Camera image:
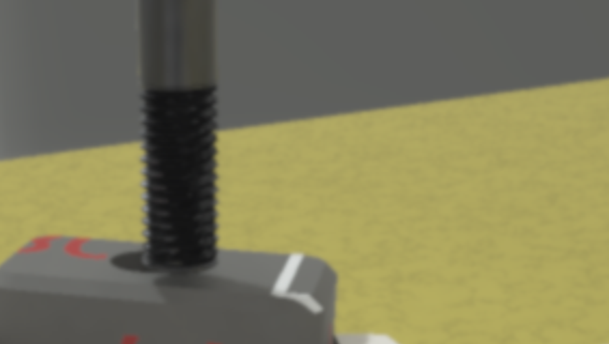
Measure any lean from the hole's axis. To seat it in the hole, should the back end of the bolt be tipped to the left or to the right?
right

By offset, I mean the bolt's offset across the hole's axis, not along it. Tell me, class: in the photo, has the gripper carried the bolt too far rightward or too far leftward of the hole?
It has carried it too far rightward.

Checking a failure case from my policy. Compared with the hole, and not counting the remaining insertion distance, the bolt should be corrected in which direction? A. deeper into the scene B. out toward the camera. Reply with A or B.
A

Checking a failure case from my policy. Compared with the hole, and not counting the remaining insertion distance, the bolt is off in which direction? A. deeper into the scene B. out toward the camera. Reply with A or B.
B

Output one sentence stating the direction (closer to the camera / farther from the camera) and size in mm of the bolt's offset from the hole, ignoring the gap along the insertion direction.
The bolt is 6.9 mm closer to the camera.
